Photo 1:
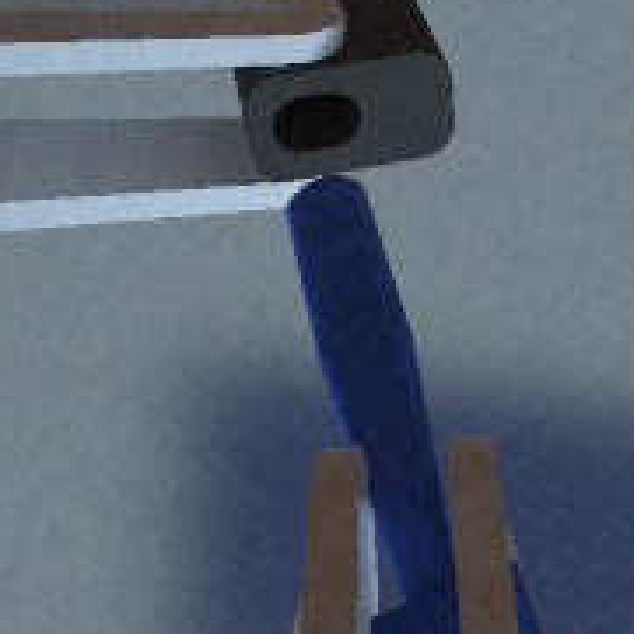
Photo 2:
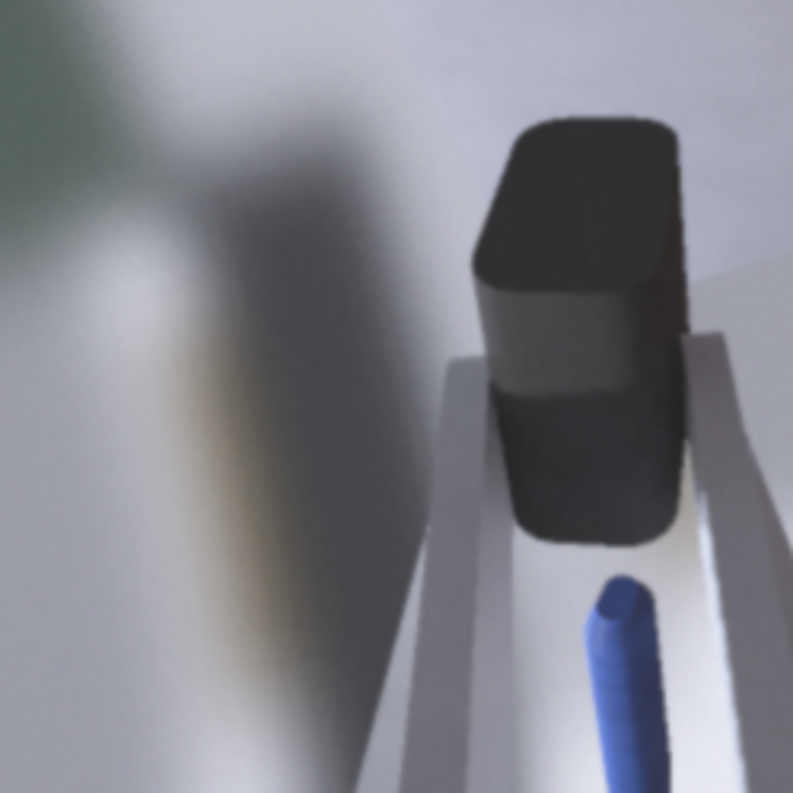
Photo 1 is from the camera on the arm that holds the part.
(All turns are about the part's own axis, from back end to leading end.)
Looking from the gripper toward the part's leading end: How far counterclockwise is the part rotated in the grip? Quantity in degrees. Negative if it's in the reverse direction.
14.3

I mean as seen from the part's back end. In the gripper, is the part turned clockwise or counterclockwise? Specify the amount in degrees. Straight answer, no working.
Counterclockwise, 14.3 degrees

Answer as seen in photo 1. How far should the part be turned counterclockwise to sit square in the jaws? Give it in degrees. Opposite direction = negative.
-14.3

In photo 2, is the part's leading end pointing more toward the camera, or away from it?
Toward
